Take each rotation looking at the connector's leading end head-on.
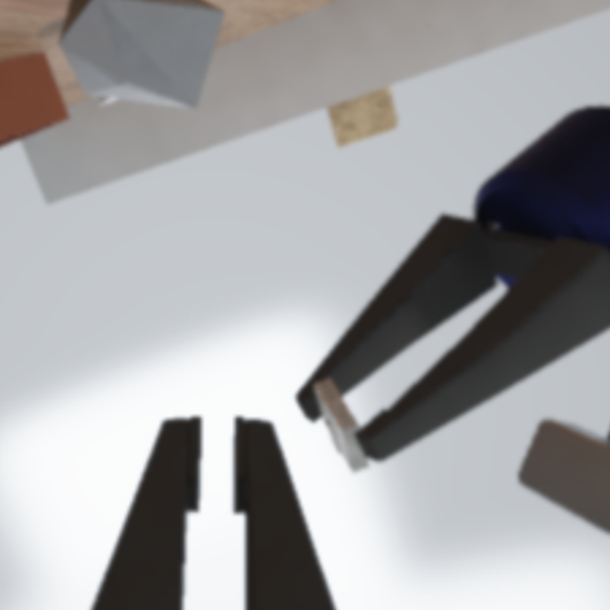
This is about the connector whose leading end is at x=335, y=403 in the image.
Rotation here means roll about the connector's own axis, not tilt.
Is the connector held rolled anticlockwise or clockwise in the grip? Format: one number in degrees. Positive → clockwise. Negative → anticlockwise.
19

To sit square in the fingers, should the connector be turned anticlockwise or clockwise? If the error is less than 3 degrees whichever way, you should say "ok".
Anticlockwise

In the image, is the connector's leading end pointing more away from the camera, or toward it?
Toward
